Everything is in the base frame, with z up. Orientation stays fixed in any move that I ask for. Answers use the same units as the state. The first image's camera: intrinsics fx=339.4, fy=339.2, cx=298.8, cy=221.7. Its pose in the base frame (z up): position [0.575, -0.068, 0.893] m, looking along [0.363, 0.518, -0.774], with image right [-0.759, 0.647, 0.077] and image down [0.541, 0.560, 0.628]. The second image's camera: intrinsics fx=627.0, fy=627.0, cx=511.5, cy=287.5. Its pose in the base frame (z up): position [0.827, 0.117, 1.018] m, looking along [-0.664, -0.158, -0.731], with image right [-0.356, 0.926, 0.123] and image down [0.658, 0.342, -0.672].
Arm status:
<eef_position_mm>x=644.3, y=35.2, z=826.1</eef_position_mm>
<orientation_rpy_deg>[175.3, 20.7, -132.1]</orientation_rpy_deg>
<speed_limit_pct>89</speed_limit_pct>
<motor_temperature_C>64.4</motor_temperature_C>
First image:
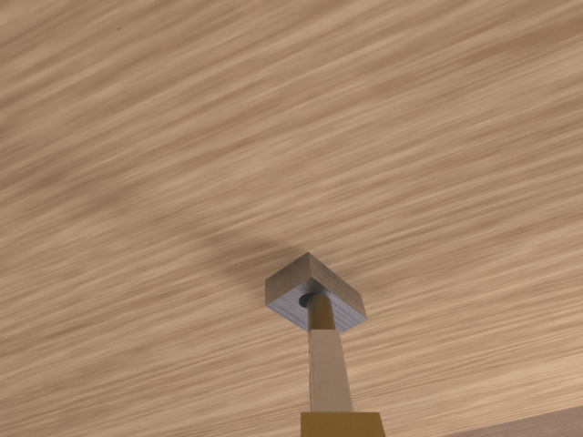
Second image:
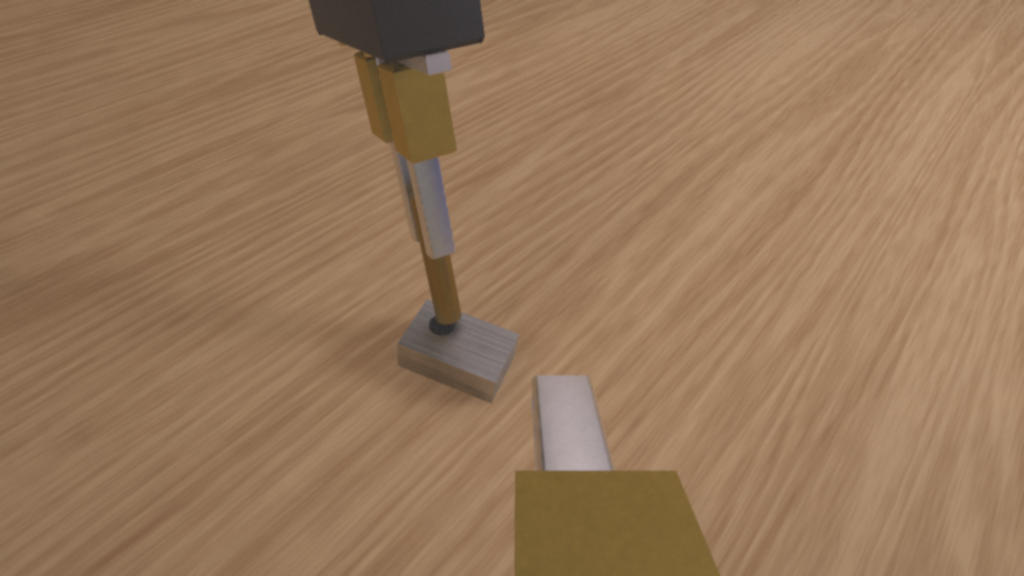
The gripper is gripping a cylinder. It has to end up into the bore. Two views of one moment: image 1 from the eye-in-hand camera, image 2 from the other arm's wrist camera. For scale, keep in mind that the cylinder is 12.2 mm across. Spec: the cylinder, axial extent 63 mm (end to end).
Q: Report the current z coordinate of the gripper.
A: 826.1 mm
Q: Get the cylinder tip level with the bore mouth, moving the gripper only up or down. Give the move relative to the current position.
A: x=0.0, y=0.0, z=-3.4
